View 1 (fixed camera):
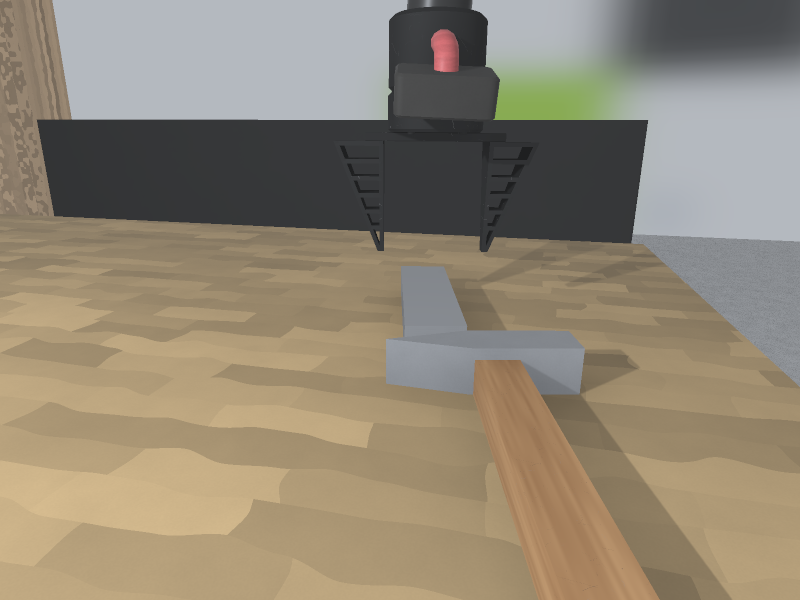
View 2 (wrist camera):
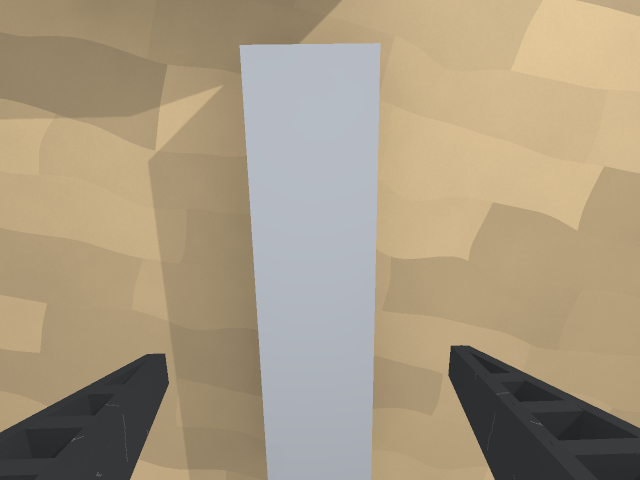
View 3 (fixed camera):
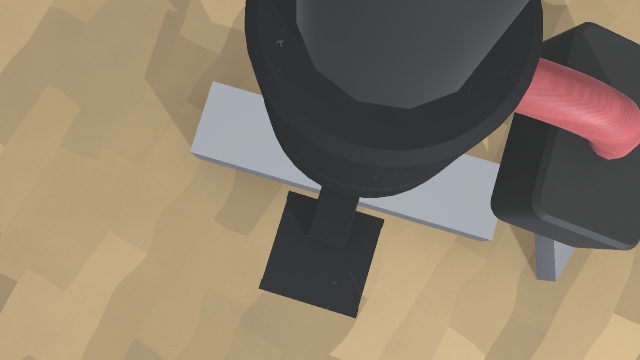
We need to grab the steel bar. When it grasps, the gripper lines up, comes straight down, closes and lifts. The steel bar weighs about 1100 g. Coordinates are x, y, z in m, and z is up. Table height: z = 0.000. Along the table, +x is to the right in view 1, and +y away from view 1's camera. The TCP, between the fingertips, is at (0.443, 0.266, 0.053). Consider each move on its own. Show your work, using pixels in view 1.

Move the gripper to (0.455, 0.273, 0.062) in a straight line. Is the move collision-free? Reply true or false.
Path of the gripper's tip: (432, 250) to (448, 236)
Height above the table: 0.053 m to 0.062 m
Nothing is in the way.
Answer: true

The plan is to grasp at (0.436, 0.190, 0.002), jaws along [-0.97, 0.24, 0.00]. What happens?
Open fingertips: (372, 348) and (484, 360)
Their height above the table: 0.002 m
Way in: clear.
The fingers overlap it by 0.020 m from their tips.
Width at the pads: 0.040 m
Once gripped, the pads press on it about 5° from head-on.
Weight: about 1100 g
Center of mass: (427, 304), 0.076 m horizontally from the middle of where it's gripped
That's more twist than the pads can resist.
Answer: It swings in the fingers, since they grip too far from its center of mass.

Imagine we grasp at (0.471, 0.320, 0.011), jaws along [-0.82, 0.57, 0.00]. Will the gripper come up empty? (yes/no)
Open fingertips: (425, 279) and (498, 293)
Their height above the table: 0.011 m
Way in: a finger hits the steel bar at (418, 268).
Answer: yes
